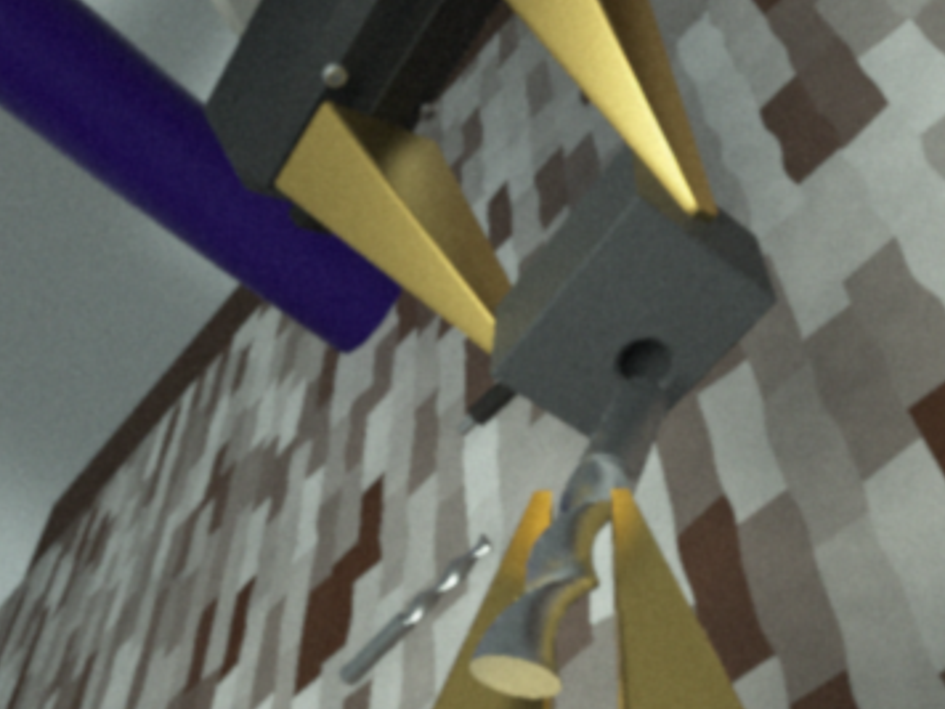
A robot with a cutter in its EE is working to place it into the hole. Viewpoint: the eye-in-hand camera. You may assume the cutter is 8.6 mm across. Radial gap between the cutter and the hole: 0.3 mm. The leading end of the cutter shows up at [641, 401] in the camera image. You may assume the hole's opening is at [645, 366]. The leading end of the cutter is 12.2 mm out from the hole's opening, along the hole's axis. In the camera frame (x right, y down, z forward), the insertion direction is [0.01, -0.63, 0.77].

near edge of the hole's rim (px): [643, 343]
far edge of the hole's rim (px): [648, 389]
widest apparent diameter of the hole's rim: 53 px
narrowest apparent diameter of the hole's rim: 46 px
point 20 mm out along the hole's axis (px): [653, 431]
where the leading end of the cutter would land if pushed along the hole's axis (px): [637, 363]

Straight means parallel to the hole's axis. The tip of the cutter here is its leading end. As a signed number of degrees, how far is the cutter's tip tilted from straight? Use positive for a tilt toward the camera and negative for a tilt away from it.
-17°

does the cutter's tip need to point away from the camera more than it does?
no

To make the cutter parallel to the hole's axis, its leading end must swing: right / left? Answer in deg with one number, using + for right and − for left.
-9

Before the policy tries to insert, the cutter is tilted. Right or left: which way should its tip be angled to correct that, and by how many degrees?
Left, 9 degrees

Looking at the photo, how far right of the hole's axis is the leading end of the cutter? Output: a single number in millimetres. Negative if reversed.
-1.4

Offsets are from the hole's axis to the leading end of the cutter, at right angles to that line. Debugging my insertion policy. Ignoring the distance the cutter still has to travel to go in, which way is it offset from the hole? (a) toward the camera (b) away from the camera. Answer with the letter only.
a

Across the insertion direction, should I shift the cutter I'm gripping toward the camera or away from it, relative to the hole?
I should shift it away from the camera.
